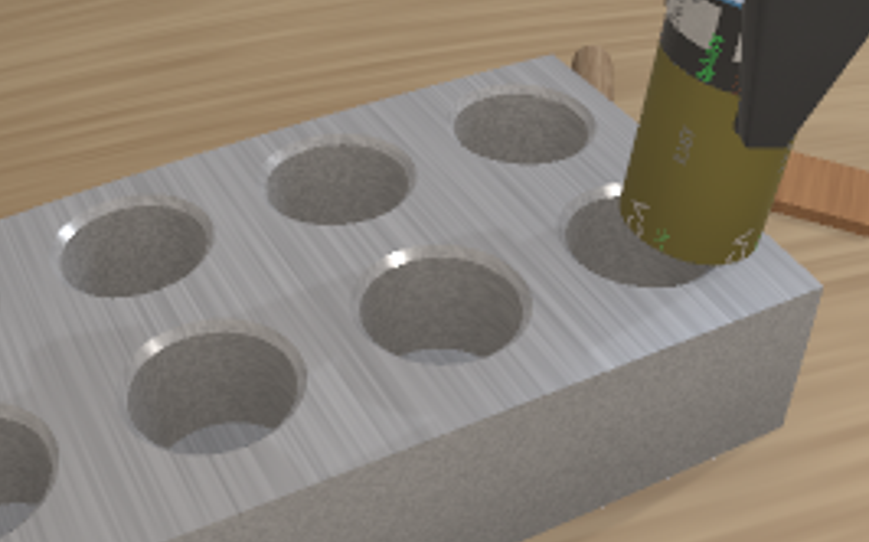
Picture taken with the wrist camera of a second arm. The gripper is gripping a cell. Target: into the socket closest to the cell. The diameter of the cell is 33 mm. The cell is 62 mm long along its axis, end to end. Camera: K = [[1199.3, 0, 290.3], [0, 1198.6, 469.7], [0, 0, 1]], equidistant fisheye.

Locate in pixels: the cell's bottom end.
(689, 219)

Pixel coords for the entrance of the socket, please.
(641, 233)

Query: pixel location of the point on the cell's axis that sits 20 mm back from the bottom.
(711, 146)

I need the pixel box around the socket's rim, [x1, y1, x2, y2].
[566, 188, 715, 281]

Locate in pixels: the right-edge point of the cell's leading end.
(758, 239)

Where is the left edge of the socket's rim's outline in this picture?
(567, 220)

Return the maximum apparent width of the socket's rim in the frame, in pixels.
151

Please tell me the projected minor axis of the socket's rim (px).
90

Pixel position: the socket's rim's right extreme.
(715, 246)

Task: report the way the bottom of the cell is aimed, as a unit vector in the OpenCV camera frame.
[-0.03, 0.65, 0.76]

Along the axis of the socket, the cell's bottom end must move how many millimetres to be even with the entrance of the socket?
1.8 mm

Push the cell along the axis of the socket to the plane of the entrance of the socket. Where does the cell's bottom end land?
(688, 225)

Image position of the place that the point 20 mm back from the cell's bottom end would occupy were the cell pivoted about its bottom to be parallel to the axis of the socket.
(701, 145)

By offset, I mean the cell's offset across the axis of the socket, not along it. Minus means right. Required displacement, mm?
10.2 mm

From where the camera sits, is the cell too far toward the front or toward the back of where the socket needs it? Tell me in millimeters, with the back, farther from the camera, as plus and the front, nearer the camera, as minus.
+5.8 mm

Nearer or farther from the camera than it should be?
farther

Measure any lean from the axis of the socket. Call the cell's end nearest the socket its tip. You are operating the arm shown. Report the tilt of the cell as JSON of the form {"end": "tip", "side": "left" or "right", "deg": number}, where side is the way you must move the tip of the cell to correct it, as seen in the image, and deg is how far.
{"end": "tip", "side": "right", "deg": 6.4}

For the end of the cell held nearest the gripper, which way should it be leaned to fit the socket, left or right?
left
